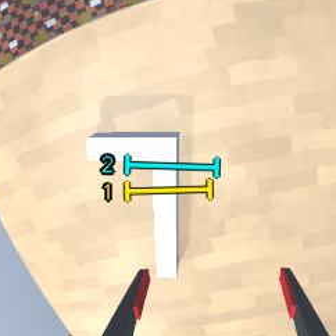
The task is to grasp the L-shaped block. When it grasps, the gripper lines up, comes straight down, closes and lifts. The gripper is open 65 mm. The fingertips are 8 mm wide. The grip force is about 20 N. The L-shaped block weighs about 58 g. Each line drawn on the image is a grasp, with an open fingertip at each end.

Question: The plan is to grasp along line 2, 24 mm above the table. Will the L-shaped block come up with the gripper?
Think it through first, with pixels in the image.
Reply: Open fingertips: [127, 164] and [216, 167]
Way in: clear.
Between the pads: nothing. They close 3 mm short of it.
Answer: No
